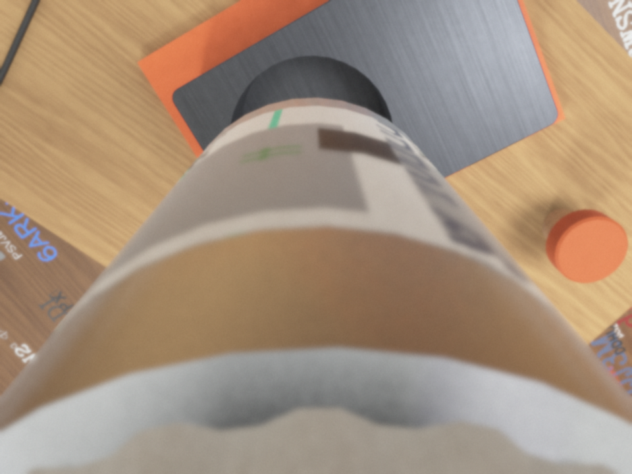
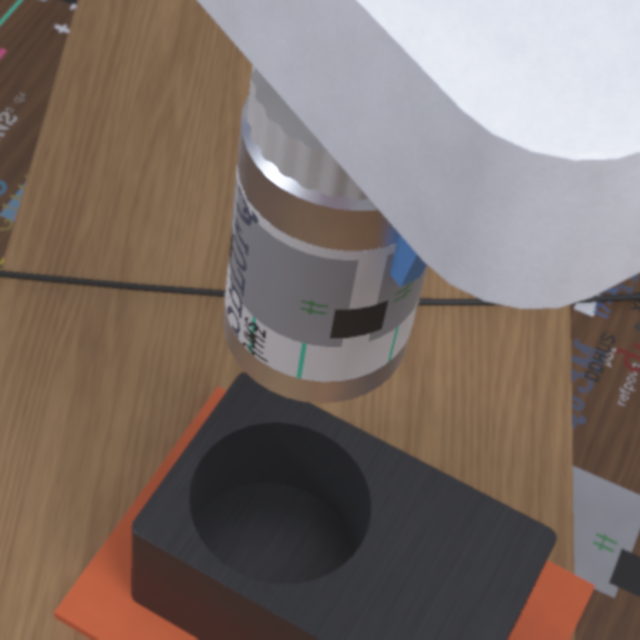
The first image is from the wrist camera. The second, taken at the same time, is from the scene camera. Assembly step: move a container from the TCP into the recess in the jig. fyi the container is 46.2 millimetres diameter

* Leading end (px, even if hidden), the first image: (312, 227)
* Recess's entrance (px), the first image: (311, 142)
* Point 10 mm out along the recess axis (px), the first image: (311, 148)
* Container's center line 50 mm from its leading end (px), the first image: (314, 417)
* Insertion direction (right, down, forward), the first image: [-0.01, -0.37, 0.93]
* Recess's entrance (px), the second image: (280, 500)
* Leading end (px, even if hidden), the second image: (315, 329)
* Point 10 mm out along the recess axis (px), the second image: (283, 483)
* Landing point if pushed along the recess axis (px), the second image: (285, 497)
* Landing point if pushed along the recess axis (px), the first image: (311, 136)

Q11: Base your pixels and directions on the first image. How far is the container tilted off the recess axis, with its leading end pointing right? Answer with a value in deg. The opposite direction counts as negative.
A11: 0

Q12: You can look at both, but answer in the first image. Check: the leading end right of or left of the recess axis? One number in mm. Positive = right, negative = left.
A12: -0.1

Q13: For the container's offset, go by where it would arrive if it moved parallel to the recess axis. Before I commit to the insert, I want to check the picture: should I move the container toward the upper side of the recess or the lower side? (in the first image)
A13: Move it toward the lower side in the picture.
